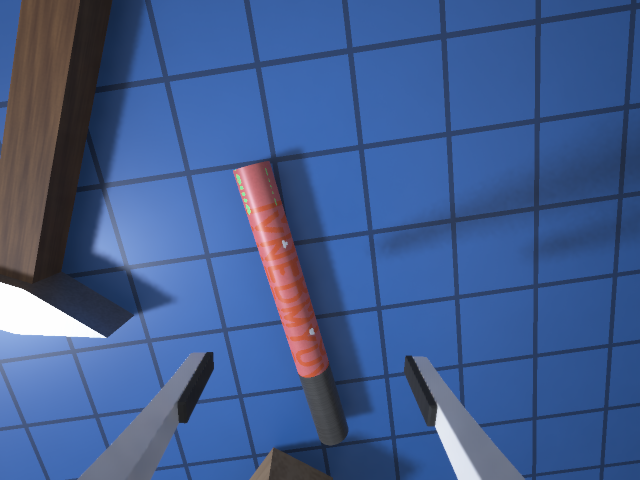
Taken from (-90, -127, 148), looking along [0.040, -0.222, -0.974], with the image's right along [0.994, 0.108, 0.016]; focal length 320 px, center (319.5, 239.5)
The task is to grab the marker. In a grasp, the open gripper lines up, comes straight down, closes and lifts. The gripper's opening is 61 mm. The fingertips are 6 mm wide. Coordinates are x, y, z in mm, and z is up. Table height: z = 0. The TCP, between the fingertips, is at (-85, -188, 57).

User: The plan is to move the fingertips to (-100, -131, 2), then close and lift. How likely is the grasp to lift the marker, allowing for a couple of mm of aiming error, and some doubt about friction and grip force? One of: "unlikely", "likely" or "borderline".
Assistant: likely

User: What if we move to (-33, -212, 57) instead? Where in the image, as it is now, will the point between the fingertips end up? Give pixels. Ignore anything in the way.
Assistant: (453, 435)

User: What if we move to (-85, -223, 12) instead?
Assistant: (303, 369)

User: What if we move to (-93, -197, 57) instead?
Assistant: (282, 384)

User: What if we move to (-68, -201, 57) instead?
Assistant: (357, 398)

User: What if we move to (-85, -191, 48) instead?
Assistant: (309, 353)

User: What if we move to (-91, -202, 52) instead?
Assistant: (288, 386)
